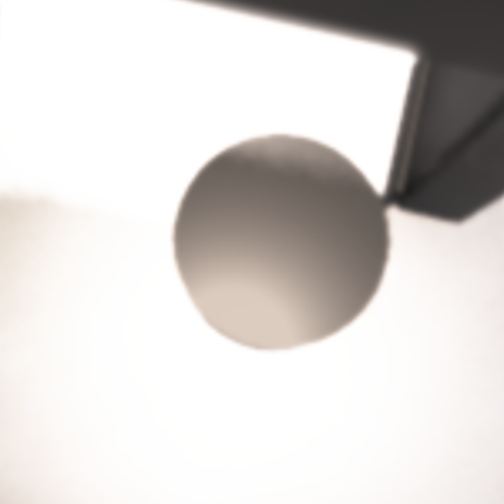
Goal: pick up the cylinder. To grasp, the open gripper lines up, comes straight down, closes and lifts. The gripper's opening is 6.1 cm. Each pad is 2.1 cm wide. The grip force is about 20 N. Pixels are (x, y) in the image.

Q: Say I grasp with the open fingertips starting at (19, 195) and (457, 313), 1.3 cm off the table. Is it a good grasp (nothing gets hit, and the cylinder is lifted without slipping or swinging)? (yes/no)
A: yes
